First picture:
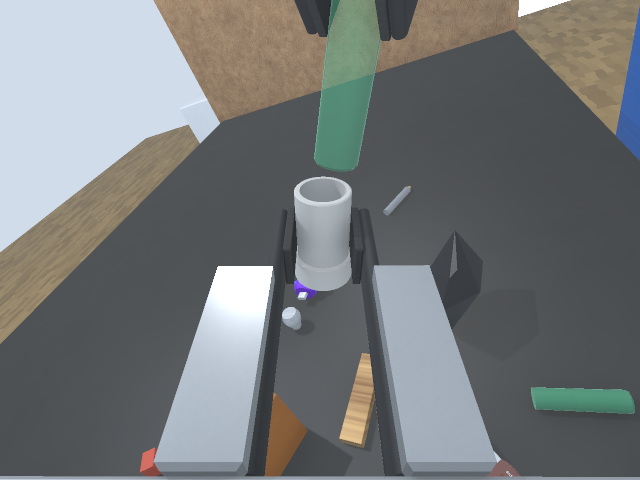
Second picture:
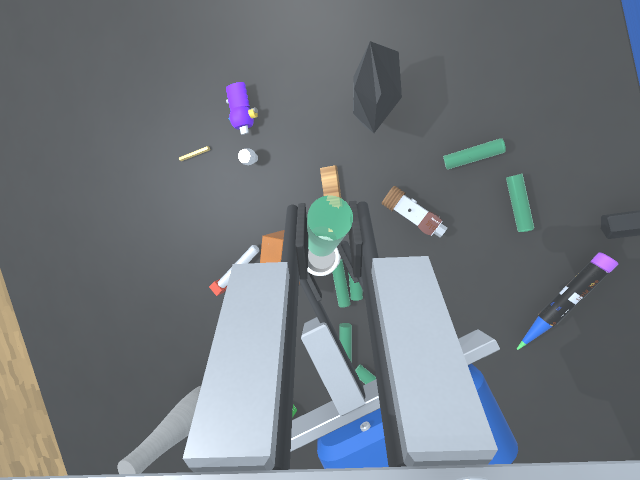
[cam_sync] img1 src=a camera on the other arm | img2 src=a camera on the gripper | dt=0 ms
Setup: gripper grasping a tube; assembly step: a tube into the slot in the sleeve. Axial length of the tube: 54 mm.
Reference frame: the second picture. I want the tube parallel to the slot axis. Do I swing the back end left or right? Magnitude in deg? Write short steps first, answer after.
Tip at [321, 241]
50 mm back along its center line: [329, 220]
If it were straight, that would be at [317, 240]
The difference has a component of 11.7 px right
At about 3.11 px/mm, that's 11.7 / 3.11 = 3.8 mm
Its back end leans asin(3.8 / 50) = 4° that way, so its tip points left
Answer: Left, 4°

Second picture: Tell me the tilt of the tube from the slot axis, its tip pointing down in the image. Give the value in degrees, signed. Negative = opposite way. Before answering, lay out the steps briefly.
Tip at [321, 241]
50 mm back along its center line: [329, 220]
If it were straight, that would be at [317, 240]
The difference has a component of 19.6 px up in the image
At about 3.11 px/mm, that's 19.6 / 3.11 = 6.3 mm
Its back end leans asin(6.3 / 50) = 7° that way, so its tip points down in the image
Answer: 7

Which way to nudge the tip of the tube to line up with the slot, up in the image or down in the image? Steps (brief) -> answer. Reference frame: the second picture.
Tip at [321, 241], slot at [320, 257]
Gap along the axis ≈ 6.0 mm
Pushed straight in, it lands at [322, 241]
Its miss has a component of 15.3 px up in the image
Scale that way ≈ 2.06 px/mm
Offset = 15.3 / 2.06 = 7.4 mm
Answer: Down
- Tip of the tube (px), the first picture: [335, 163]
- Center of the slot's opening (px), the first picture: [322, 189]
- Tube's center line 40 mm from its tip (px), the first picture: [357, 16]
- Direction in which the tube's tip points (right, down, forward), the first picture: [-0.12, 0.83, 0.55]
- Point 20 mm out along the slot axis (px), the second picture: [318, 258]
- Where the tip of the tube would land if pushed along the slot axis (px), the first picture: [335, 180]

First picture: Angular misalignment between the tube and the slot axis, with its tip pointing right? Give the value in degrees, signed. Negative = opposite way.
-7

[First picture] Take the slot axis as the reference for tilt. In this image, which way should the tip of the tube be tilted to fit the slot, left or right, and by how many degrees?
Right, 7 degrees
